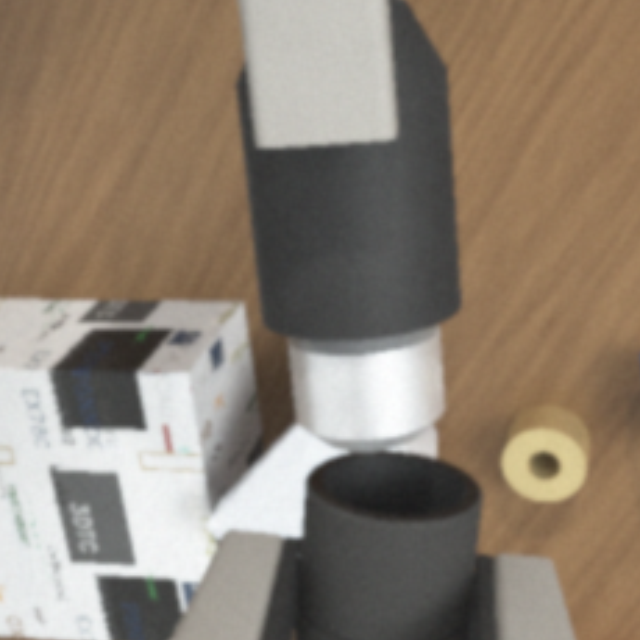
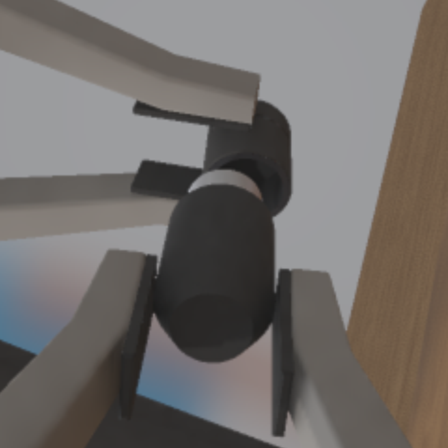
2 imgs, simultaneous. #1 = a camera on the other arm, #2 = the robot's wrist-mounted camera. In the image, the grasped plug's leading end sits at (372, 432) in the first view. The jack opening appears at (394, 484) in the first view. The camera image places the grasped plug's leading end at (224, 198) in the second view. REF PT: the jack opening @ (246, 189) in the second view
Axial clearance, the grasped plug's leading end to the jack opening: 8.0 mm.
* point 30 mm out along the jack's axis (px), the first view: (418, 230)
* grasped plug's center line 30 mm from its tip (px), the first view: (349, 161)
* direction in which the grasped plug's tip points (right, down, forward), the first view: [0.07, 0.95, 0.30]
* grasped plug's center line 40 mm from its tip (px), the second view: (213, 308)
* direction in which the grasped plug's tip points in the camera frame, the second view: [0.06, -0.38, 0.92]
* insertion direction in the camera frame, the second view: [0.06, -0.52, 0.85]
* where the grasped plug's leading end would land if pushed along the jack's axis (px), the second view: (226, 176)
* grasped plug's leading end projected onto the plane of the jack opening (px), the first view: (366, 498)

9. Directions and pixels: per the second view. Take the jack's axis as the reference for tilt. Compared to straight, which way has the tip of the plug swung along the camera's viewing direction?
Away from the camera

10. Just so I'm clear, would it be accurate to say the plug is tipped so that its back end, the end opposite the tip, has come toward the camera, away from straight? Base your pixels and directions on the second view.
Yes

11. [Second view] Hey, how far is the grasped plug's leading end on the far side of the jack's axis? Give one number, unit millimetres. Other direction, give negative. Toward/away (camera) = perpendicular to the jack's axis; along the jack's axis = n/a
-3

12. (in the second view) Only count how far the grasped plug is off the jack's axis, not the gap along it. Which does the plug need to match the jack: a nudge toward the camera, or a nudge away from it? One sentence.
It needs a nudge away from the camera.

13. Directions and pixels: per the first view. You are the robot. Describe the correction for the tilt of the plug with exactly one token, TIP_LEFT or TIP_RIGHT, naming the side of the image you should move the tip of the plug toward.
TIP_LEFT

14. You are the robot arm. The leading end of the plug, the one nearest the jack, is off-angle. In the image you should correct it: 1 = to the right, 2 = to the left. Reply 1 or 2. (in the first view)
2
